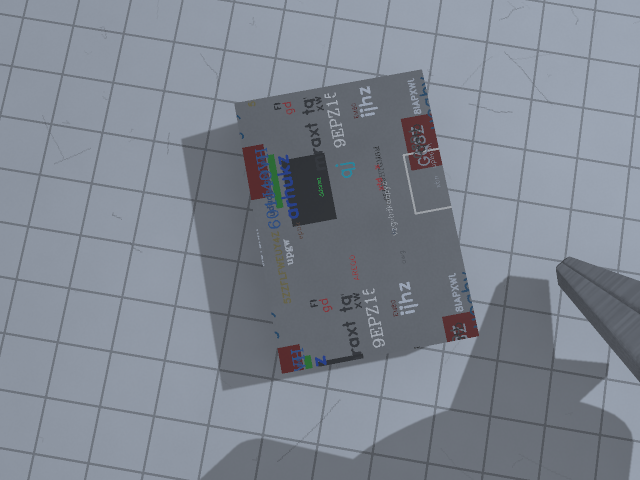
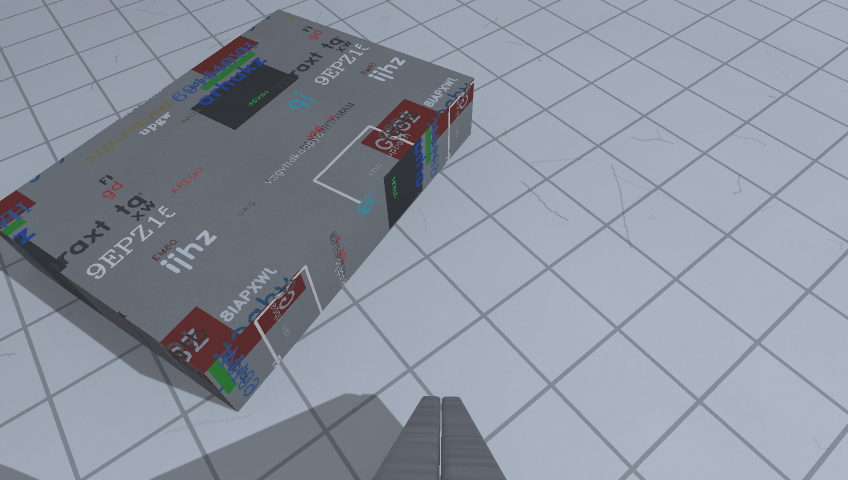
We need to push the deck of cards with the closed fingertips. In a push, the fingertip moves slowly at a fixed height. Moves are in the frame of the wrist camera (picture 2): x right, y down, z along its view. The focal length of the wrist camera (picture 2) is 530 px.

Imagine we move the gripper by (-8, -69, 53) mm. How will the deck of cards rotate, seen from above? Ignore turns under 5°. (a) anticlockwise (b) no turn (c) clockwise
a

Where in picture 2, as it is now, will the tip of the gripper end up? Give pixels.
(407, 115)

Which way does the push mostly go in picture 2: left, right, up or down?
up

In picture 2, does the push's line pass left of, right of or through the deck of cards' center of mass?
Right of it

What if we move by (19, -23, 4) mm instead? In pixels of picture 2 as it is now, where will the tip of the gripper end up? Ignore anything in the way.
(537, 295)

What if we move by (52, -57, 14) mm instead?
(684, 129)

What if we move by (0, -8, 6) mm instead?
(439, 371)

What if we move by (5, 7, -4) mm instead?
(471, 474)

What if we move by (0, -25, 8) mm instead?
(439, 283)
